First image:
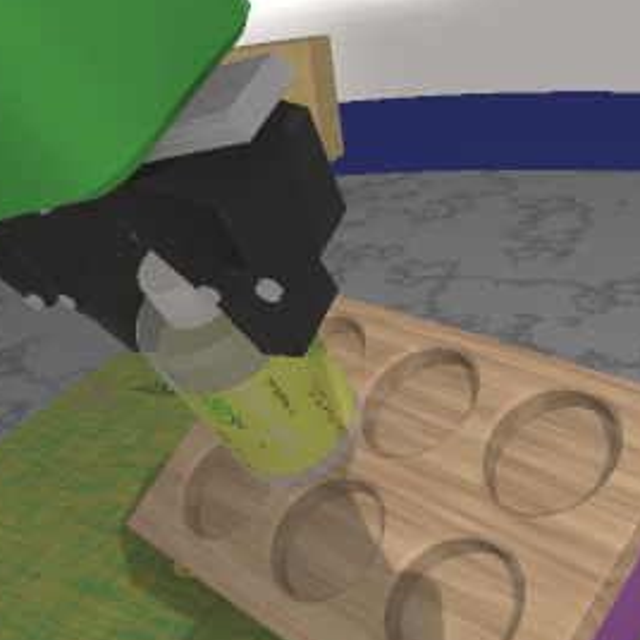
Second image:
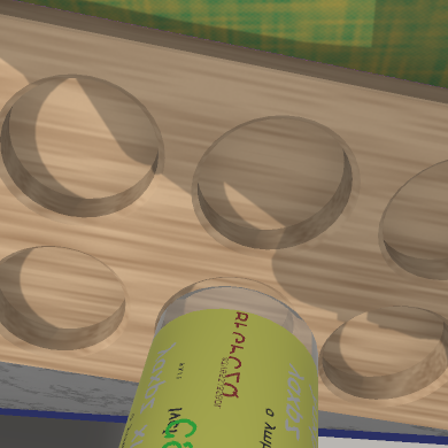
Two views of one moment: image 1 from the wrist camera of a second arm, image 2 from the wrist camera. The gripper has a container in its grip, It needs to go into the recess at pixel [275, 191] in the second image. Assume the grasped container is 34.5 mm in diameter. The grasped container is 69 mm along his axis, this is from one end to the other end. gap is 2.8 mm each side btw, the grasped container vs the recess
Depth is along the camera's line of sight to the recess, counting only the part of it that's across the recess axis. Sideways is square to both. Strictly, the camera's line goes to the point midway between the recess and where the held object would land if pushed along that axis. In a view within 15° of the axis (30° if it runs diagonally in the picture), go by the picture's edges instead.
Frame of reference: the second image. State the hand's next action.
Swing the container's tail end 10.7 degrees right, pivoting on its leading end. Move the container 15 mm right and 12 mm to the near side. Then guide it straight in.
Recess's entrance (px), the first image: [322, 535]
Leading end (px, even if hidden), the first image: [302, 431]
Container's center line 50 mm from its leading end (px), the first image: [215, 317]
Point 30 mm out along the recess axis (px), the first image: [264, 487]
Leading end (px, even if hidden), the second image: [235, 341]
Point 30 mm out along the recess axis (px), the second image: [293, 265]
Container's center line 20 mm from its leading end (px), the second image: [223, 419]
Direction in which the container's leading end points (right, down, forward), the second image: [0.20, -0.49, 0.85]
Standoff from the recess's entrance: 38 mm
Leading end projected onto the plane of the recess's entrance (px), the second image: [225, 235]
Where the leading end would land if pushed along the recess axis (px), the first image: [373, 499]

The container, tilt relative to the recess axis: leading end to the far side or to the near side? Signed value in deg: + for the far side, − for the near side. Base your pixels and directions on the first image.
+9.9

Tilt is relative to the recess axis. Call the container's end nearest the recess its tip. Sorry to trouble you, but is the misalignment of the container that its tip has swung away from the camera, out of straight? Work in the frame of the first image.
Yes
